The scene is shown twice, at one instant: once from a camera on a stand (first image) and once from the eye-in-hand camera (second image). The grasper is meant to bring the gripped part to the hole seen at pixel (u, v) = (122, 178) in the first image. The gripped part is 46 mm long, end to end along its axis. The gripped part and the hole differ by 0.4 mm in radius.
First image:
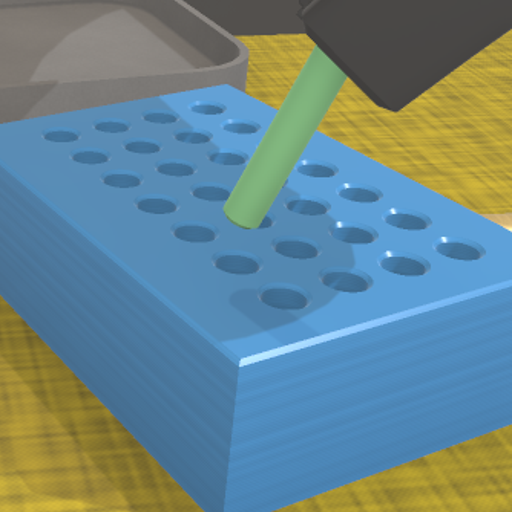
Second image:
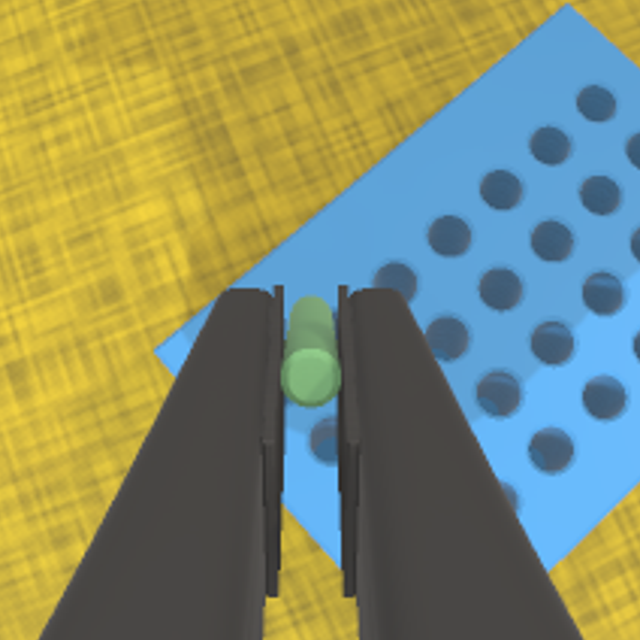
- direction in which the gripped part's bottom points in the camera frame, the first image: [-0.37, 0.81, 0.45]
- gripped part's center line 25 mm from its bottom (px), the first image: (324, 73)
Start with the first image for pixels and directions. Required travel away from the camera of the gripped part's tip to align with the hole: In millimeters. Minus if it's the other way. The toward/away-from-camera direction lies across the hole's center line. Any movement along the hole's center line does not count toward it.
31.2
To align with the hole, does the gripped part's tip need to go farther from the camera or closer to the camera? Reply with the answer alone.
farther
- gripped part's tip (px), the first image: (238, 220)
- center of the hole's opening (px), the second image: (501, 188)
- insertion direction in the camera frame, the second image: [0.03, 0.37, 0.93]
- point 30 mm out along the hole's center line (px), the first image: (130, 12)
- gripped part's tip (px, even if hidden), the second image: (310, 315)
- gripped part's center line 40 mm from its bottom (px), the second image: (310, 368)
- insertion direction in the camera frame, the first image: [0.00, 0.91, 0.42]
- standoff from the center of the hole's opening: 8.8 mm
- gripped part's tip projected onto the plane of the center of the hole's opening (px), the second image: (313, 330)
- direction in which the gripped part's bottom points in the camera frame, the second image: [0.00, 0.00, 1.00]
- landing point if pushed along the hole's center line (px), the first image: (233, 273)
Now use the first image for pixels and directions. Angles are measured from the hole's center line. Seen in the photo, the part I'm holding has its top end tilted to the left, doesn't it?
No
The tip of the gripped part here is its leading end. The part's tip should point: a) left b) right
b
